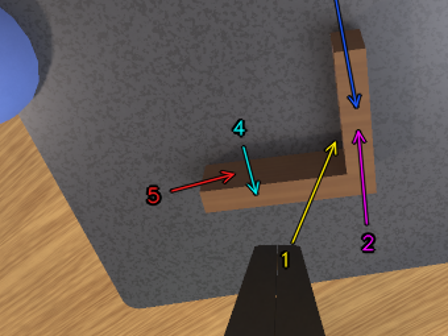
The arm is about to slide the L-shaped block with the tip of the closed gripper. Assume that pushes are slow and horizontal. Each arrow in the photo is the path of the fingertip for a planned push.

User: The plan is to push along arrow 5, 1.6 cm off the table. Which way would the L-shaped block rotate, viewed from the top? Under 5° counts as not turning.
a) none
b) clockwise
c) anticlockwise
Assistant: a
